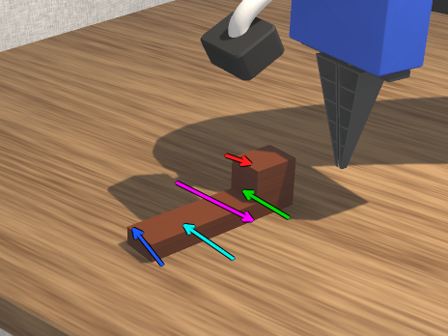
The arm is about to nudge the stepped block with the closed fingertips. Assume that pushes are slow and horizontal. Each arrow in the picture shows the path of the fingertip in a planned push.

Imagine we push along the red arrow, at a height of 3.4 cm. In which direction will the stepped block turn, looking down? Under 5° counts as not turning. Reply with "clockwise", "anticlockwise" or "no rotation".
clockwise

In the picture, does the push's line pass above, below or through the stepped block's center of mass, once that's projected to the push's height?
Above it

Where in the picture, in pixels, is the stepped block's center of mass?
(232, 199)

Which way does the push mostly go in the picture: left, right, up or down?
right

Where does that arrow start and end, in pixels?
From (226, 155) to (249, 163)
